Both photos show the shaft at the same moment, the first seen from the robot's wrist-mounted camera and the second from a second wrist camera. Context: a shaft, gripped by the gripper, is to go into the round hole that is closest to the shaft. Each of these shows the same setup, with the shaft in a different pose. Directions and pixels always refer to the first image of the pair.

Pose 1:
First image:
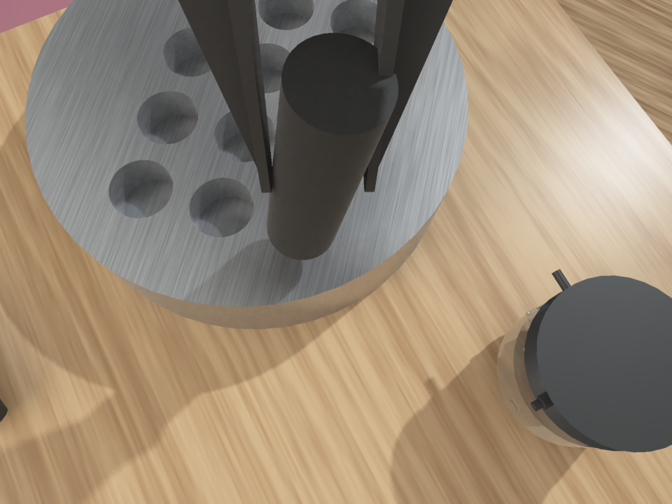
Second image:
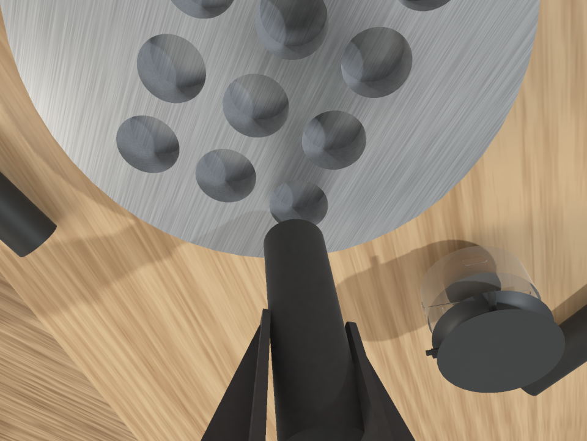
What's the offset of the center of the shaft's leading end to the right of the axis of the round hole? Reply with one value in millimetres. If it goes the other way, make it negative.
-0.8
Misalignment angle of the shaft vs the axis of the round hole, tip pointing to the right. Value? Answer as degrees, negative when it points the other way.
-7
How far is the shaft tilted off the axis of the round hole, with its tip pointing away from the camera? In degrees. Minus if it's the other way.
1
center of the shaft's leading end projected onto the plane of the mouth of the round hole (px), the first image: (303, 243)
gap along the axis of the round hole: 17.3 mm

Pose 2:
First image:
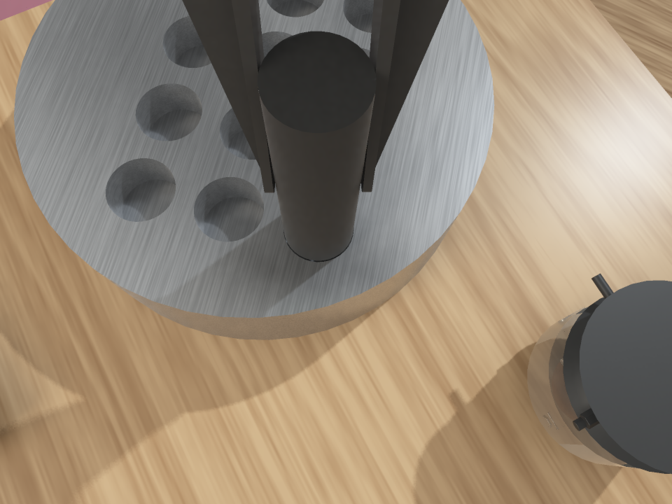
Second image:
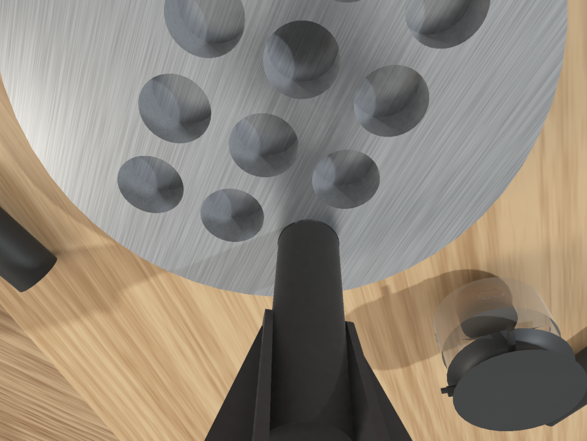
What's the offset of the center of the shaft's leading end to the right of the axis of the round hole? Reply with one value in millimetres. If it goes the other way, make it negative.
0.0
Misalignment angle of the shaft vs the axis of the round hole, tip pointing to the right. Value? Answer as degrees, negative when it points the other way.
0
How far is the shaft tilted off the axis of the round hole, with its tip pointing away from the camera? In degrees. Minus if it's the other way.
0
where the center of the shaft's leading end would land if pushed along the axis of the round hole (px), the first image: (318, 228)
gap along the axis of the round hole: 0.8 mm

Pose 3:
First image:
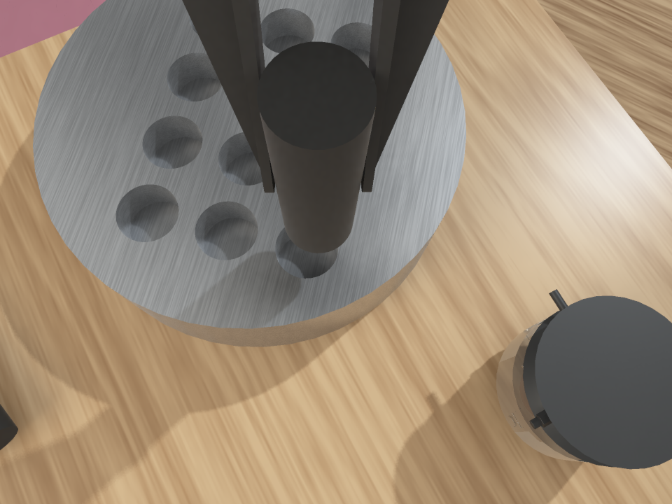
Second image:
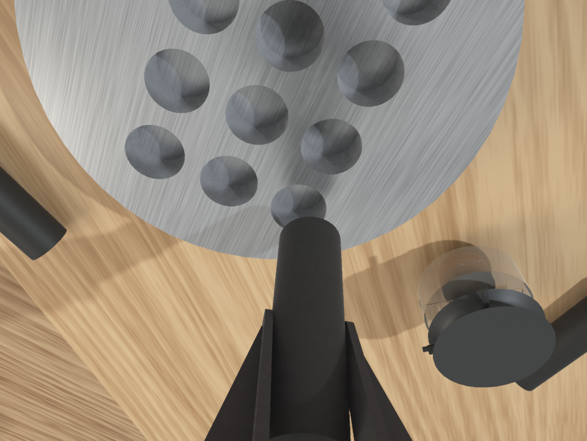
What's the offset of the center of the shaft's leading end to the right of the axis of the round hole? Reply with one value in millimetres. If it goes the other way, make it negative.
4.8
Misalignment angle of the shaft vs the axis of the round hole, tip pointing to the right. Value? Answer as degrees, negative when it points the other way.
0
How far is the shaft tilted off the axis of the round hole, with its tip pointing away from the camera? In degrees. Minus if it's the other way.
4
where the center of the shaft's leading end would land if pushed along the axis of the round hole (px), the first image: (318, 242)
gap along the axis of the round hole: 24.8 mm

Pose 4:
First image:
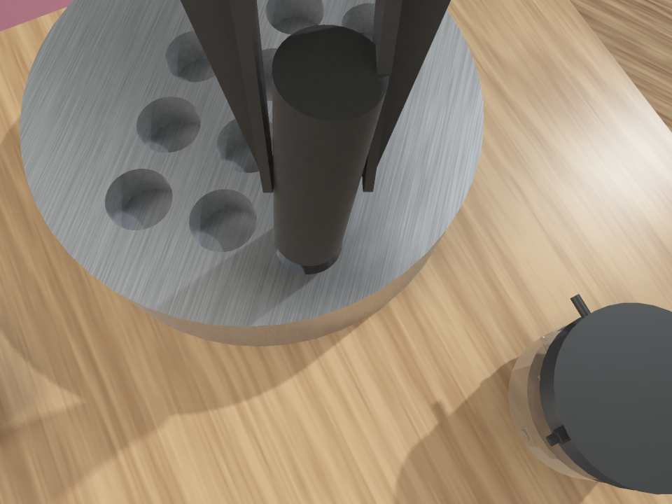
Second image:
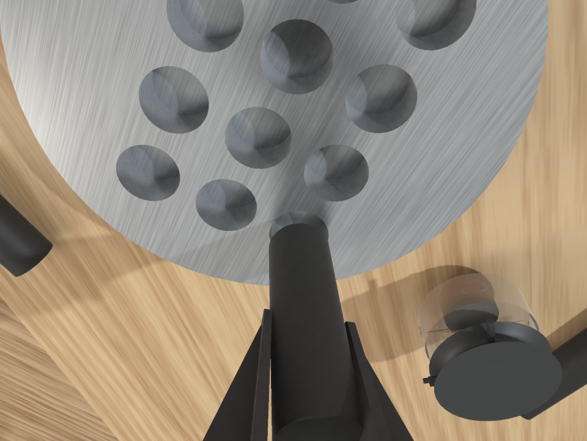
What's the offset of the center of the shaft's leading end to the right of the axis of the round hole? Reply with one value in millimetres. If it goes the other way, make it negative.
0.2
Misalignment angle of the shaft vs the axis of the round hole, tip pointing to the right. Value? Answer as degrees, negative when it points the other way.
-4
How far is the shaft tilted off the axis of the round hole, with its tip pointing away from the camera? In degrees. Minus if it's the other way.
-3
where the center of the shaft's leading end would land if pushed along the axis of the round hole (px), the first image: (309, 241)
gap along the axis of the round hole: 8.9 mm
